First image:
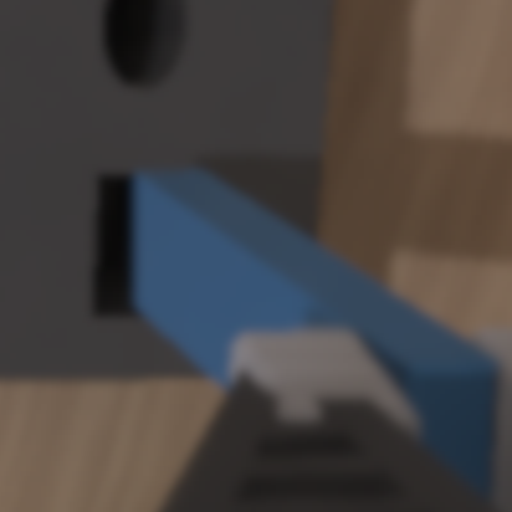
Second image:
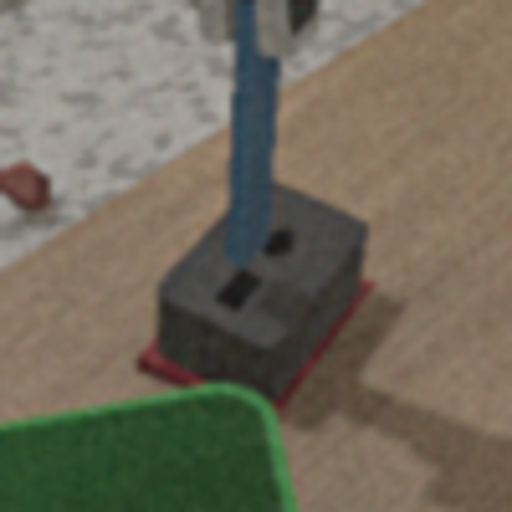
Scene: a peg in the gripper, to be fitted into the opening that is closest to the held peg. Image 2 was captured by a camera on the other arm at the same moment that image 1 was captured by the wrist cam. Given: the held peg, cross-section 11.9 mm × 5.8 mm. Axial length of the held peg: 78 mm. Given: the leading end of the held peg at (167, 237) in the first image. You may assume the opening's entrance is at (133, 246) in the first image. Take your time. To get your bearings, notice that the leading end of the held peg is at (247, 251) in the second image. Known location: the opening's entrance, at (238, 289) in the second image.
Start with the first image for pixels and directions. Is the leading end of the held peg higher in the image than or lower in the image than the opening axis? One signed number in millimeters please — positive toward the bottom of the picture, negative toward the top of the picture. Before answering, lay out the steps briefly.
Tip at (167, 237), opening at (133, 246)
Gap along the axis ≈ 11.7 mm
Pushed straight in, it lands at (137, 214)
Its miss has a component of 31.8 px toward the top of the picture
Scale that way ≈ 10.71 px/mm
Offset = 31.8 / 10.71 = 3.0 mm
Answer: -3.0
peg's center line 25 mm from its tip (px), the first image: (236, 291)
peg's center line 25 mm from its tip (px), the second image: (251, 178)
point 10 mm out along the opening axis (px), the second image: (240, 263)
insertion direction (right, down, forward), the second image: [-0.09, 0.74, 0.66]
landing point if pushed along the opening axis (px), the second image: (245, 283)
